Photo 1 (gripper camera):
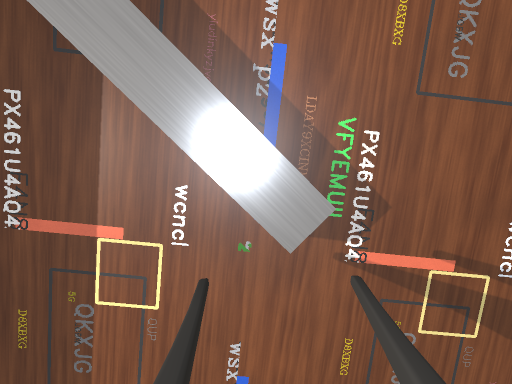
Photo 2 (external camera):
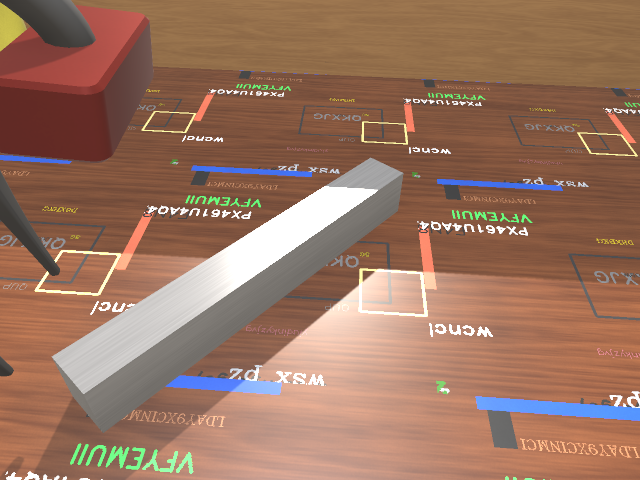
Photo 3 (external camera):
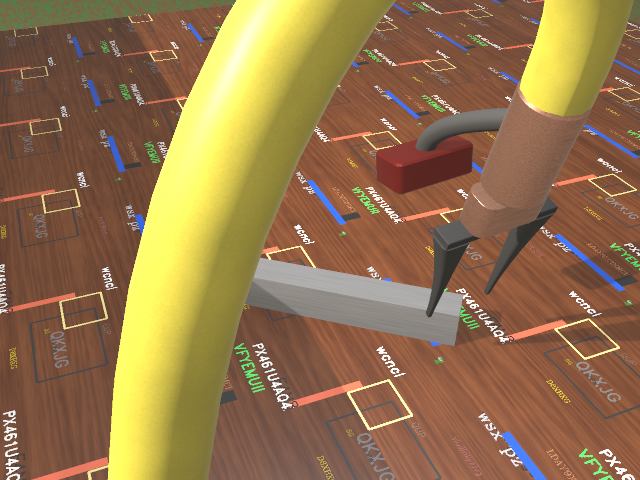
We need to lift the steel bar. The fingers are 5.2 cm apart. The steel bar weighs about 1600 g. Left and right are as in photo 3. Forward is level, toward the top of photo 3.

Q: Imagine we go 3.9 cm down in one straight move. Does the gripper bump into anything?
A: No.
